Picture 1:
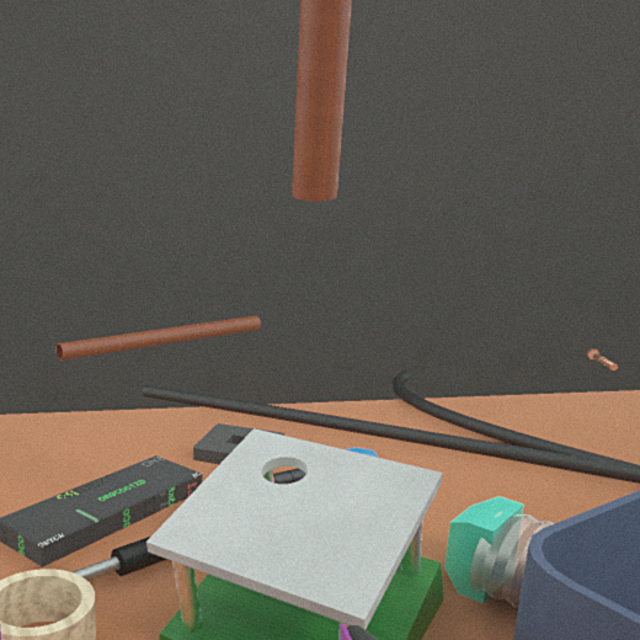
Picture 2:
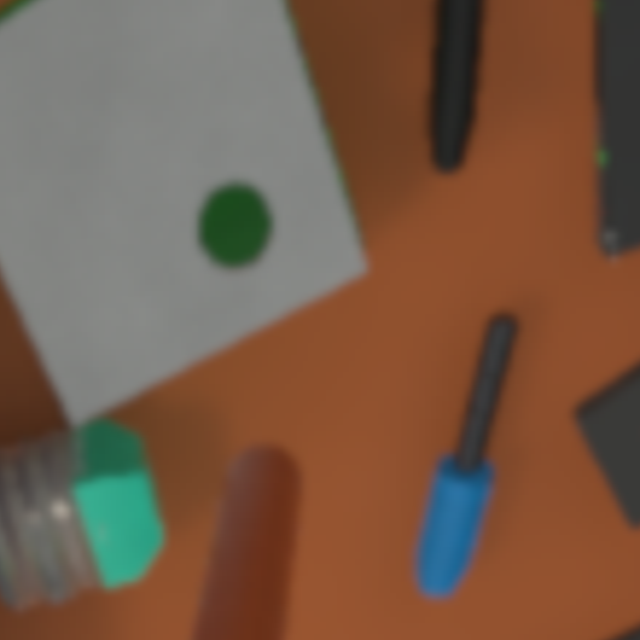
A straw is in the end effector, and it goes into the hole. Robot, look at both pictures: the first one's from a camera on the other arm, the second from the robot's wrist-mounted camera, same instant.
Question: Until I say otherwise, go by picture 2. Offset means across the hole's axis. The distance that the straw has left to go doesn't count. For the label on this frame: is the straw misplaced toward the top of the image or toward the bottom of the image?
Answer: Bottom
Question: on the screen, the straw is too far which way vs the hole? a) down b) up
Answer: a
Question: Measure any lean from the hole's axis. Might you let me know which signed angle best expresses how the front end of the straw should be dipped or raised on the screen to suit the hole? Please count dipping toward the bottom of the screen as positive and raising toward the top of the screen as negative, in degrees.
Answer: +3.7°
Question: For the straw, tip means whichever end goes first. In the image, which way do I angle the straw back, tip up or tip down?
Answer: Tip down
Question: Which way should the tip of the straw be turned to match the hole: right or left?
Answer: Left
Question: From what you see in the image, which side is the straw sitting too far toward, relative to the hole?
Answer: The right
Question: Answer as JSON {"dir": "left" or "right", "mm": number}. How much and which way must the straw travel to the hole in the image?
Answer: {"dir": "left", "mm": 4.9}
